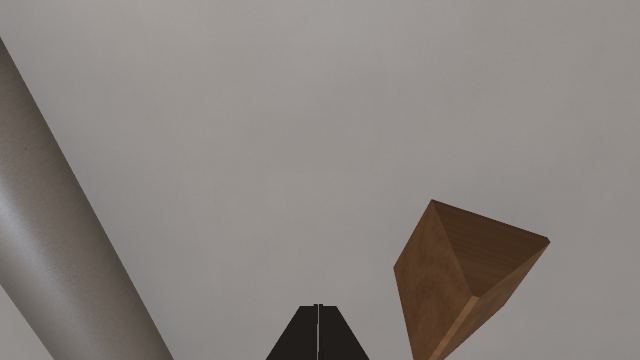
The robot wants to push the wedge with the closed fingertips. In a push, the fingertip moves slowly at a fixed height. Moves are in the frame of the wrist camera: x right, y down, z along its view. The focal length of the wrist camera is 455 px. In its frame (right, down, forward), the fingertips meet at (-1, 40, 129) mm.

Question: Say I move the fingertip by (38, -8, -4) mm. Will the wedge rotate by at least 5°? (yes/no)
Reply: yes

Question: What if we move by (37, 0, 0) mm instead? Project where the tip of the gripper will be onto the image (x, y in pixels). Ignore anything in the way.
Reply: (447, 321)

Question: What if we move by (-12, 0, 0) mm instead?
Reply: (275, 321)

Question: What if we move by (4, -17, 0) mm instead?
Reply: (331, 260)

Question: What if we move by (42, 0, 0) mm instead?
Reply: (466, 321)
